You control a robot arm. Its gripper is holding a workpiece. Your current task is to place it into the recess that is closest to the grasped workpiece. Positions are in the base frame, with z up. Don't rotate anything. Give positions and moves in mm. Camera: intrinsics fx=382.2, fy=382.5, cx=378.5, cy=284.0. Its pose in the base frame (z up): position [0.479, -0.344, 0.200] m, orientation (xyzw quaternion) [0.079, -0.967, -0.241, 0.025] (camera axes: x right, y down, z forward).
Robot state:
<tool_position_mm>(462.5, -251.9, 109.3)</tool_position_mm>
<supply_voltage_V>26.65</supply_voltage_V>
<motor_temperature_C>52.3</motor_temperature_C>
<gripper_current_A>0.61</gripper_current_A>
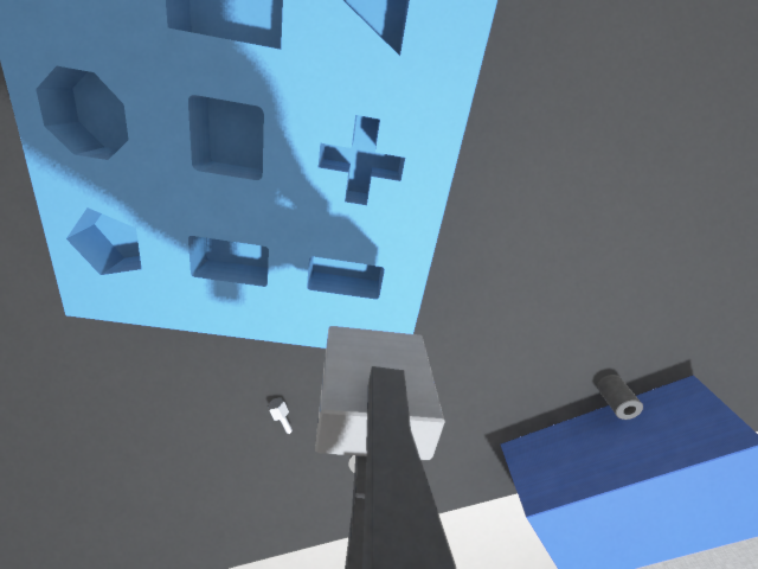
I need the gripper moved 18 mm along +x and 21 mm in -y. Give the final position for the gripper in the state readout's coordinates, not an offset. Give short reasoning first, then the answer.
Now at (462.5, -251.9, 109.3)
Move by (18.0, -21.0, 0.0)
x: 462.5 + 18.0 = 480.5
y: -251.9 - 21.0 = -272.9
z: 109.3 + 0.0 = 109.3
So: (480.5, -272.9, 109.3)
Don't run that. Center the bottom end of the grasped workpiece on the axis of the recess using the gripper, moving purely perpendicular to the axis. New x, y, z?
(477.3, -254.8, 109.3)
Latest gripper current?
0.61 A
